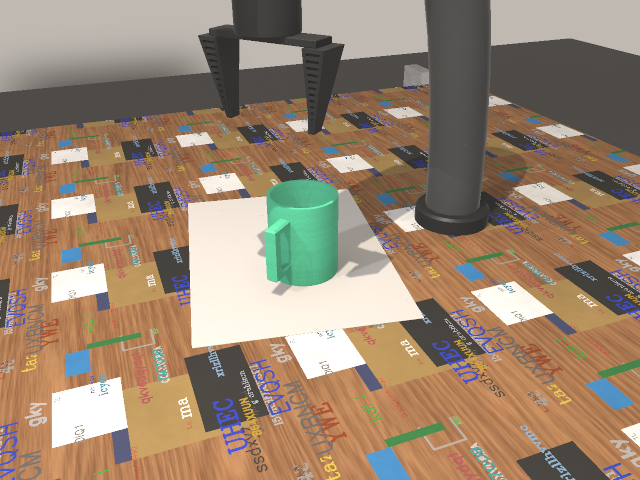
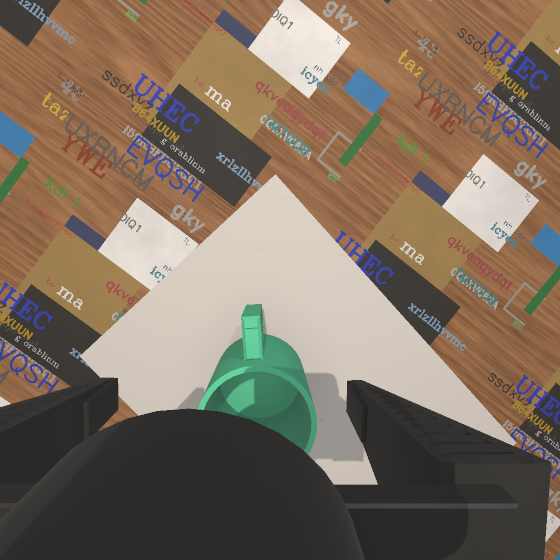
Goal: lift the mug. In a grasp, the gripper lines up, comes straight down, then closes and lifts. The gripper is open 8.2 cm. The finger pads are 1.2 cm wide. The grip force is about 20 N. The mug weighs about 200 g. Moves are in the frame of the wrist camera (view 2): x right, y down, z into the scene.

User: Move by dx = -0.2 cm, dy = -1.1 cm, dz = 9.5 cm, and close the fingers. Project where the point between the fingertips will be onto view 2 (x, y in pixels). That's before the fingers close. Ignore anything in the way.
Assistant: (248, 330)

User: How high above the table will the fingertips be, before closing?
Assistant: 8.2 cm

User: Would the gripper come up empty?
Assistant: Yes
